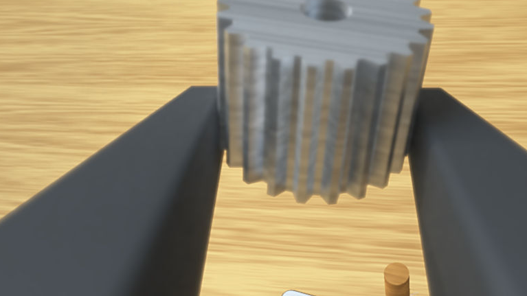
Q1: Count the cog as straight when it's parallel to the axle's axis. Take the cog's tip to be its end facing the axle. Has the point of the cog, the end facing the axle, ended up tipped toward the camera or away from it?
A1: Toward the camera

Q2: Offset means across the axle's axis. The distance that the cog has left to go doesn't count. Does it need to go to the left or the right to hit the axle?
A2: right

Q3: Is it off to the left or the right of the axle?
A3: left

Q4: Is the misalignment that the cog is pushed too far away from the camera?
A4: Yes

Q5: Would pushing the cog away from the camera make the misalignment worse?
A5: Yes

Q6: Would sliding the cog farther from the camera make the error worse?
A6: Yes

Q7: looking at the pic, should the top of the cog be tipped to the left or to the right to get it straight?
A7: left

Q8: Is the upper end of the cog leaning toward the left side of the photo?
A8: No

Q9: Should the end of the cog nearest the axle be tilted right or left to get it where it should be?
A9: right
